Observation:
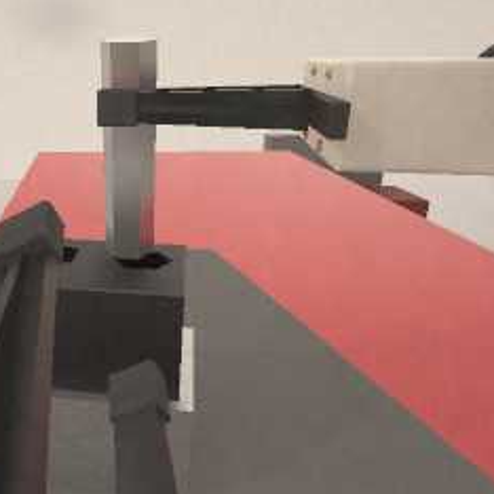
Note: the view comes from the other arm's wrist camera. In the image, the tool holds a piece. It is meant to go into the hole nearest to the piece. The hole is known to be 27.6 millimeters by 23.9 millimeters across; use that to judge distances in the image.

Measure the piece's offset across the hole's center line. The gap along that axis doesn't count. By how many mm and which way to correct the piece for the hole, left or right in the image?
7.0 mm right
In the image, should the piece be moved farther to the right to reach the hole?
Yes
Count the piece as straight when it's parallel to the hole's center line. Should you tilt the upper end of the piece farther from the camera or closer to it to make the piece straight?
farther
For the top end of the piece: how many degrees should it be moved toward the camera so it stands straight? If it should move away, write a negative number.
-7°
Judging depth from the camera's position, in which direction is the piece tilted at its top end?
Toward the camera's position
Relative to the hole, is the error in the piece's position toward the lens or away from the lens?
Away from the lens
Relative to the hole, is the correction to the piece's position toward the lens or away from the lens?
Toward the lens
